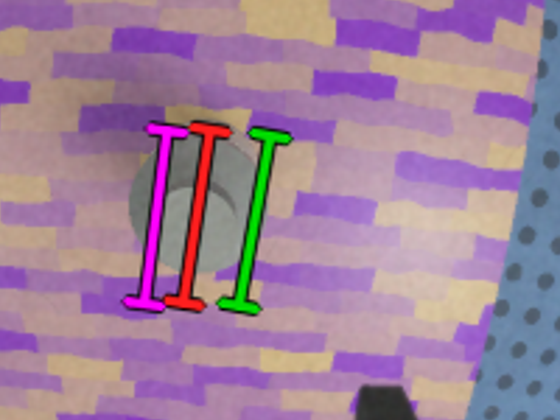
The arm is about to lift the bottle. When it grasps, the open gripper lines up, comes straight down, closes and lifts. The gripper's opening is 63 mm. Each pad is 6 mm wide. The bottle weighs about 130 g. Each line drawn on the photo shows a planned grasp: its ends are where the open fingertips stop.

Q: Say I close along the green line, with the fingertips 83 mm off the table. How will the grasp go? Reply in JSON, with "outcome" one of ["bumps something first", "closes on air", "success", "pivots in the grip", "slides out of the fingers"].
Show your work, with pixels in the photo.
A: Open fingertips: [239, 305] and [270, 135]
Way in: clear.
The fingers overlap it by 3 mm from their tips.
They meet a corner or a slope.
That's too steep for friction to hold.
Answer: {"outcome": "slides out of the fingers"}
